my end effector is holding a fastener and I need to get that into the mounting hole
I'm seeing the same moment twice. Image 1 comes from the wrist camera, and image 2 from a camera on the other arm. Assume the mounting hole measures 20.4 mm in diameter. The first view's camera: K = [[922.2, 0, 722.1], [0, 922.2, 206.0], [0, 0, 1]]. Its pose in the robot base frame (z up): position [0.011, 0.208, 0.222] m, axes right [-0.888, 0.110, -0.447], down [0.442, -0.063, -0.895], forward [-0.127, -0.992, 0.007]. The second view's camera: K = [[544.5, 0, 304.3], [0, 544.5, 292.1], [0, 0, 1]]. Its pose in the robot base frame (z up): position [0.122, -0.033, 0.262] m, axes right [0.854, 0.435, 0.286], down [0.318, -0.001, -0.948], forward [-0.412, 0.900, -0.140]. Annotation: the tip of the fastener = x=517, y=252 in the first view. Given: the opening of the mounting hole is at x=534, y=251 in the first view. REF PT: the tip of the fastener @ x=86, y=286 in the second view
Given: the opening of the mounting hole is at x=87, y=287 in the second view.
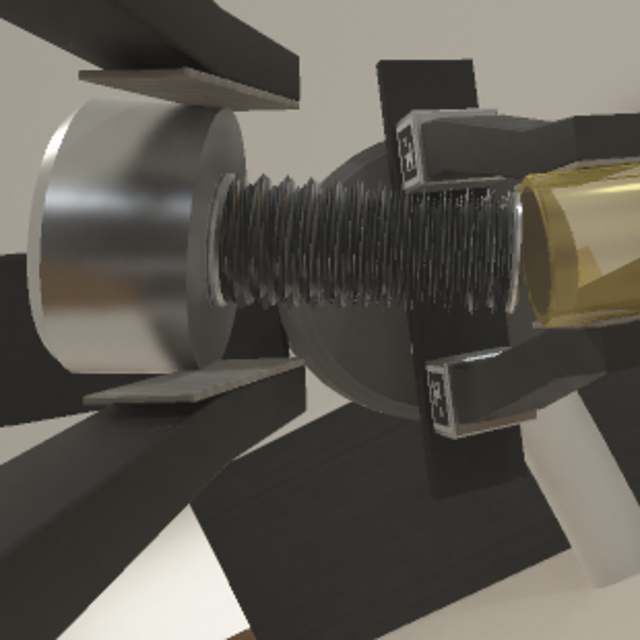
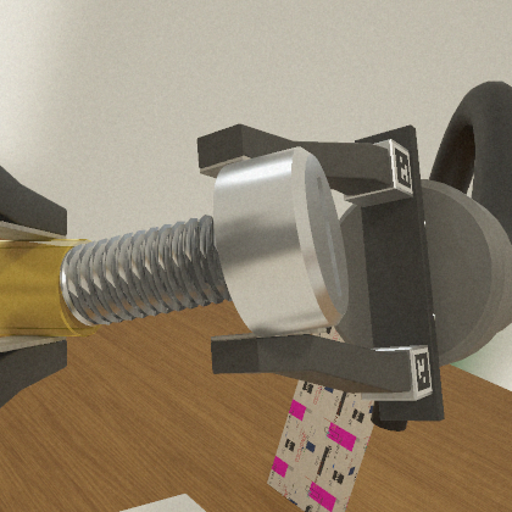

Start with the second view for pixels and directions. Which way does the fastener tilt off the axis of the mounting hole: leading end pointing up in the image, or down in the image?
Down
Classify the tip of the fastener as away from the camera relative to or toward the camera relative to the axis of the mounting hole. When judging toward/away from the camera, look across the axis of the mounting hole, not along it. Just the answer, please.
Toward
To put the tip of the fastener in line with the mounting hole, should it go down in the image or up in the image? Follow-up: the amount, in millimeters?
0 mm
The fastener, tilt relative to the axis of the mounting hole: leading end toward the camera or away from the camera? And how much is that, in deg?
Away, 5 degrees
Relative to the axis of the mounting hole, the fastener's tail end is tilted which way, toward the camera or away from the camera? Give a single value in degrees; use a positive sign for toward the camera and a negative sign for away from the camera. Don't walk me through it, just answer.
5
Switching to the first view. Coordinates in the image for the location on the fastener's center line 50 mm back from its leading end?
x=157, y=236
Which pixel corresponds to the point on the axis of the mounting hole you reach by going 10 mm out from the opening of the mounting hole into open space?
x=468, y=260
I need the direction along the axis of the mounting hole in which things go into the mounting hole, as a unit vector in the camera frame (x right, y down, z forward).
[0.91, -0.11, 0.39]
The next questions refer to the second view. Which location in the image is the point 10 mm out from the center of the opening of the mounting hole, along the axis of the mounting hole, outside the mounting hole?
x=125, y=287
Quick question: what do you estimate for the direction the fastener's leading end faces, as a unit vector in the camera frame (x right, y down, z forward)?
[-0.95, 0.18, 0.24]
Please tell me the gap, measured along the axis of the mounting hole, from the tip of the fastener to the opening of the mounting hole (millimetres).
2 mm
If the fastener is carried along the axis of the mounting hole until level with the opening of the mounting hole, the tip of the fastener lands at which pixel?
x=79, y=286
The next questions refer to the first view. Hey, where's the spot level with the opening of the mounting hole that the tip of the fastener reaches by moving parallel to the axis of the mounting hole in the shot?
x=529, y=250
